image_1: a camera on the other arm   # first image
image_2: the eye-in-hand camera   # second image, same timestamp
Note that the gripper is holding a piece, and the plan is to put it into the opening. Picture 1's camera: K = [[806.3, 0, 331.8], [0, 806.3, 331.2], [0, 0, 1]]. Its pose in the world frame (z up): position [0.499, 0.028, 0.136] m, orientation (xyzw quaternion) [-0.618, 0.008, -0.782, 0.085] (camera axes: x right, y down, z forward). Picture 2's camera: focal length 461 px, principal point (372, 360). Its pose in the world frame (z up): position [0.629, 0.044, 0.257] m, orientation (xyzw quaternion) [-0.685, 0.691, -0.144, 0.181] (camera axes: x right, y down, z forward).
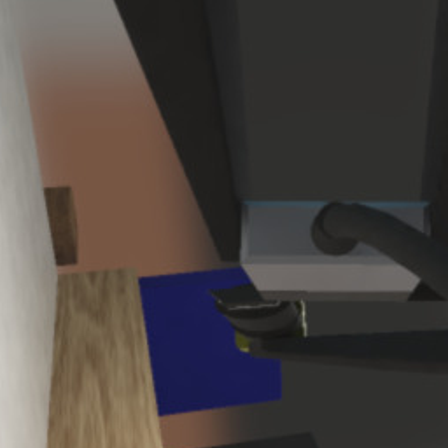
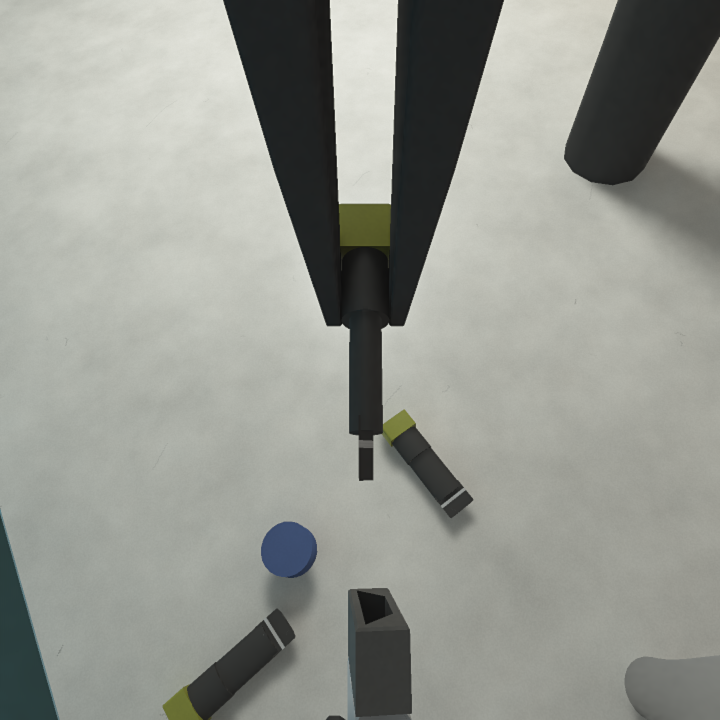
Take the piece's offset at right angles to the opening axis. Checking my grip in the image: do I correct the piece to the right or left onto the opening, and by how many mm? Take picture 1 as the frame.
Right, 16.7 mm
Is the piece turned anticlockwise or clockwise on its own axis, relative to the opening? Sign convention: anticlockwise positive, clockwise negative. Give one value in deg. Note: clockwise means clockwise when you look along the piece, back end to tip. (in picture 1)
-5
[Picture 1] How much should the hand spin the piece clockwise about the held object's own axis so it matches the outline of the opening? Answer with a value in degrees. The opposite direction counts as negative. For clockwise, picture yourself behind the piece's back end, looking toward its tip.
-5
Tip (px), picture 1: (247, 294)
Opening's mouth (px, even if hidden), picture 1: (335, 277)
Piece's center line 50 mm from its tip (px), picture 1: (269, 321)
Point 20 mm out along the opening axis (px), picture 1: (335, 294)
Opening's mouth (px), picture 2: (374, 604)
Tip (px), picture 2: (366, 480)
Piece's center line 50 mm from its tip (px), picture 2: (365, 262)
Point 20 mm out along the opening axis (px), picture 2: (373, 481)
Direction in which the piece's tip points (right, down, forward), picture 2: [0.01, 0.97, -0.23]
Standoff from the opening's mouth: 0.0199 m
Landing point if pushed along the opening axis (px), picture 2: (366, 581)
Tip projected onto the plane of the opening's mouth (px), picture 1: (235, 277)
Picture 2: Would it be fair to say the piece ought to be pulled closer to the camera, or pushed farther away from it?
pulled
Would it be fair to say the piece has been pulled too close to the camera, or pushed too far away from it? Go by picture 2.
pushed
